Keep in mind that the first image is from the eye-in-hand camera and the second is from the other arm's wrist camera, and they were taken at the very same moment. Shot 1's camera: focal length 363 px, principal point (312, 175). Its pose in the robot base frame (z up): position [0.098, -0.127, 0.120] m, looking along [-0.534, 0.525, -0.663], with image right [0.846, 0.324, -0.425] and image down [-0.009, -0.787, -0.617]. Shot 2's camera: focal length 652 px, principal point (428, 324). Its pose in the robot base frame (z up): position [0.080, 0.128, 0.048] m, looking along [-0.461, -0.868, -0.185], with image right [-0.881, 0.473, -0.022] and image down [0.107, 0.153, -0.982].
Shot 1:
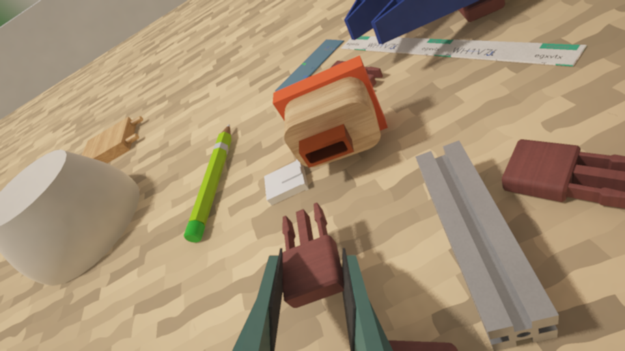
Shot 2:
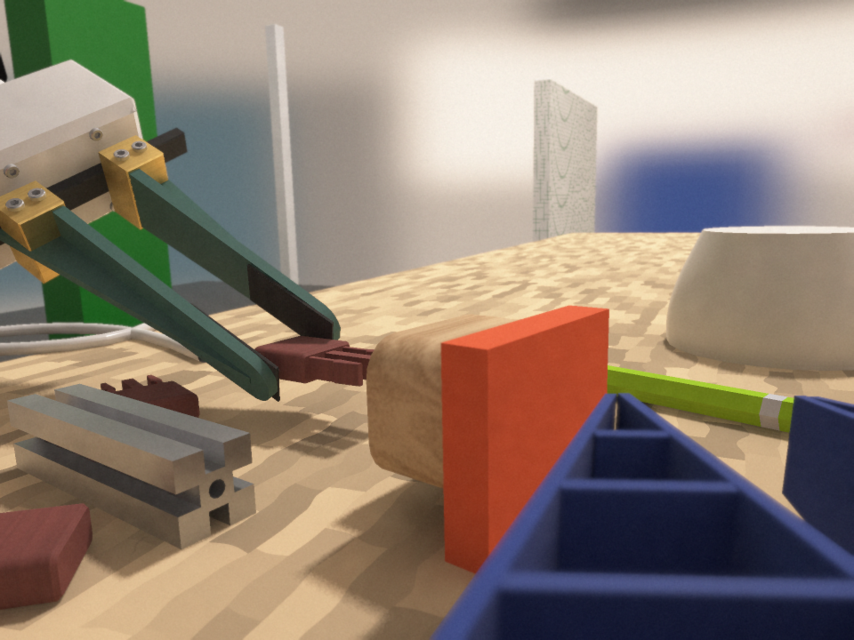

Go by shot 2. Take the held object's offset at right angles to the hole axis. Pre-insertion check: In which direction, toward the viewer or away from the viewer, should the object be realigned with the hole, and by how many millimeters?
Toward the viewer, 17.2 mm

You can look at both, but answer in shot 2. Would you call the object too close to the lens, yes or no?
No

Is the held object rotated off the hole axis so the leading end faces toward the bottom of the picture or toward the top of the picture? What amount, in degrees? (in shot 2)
2° up

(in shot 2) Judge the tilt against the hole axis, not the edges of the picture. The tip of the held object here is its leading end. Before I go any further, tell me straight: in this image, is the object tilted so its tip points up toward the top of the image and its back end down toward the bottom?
Yes

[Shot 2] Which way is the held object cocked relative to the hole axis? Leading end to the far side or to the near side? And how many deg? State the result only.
6° to the far side

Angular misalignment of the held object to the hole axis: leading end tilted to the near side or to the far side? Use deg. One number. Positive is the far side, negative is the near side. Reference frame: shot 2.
+6

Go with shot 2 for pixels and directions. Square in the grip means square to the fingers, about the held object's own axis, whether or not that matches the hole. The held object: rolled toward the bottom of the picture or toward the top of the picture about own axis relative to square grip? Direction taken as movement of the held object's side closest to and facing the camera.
up
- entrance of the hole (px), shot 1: (326, 152)
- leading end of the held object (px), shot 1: (302, 213)
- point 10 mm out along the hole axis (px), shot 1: (327, 166)
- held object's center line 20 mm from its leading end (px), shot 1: (307, 248)
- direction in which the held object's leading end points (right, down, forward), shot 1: [-0.13, -0.68, 0.72]
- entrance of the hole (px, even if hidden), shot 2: (415, 378)
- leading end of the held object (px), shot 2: (377, 368)
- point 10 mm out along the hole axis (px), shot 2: (387, 373)
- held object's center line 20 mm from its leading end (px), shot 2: (327, 361)
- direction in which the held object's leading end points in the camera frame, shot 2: [0.84, 0.08, -0.53]
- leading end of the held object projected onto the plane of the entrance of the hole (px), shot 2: (453, 383)
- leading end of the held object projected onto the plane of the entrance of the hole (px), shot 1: (302, 169)

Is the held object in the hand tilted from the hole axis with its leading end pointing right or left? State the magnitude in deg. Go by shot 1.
6° left

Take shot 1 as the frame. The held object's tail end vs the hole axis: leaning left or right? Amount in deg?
6° right
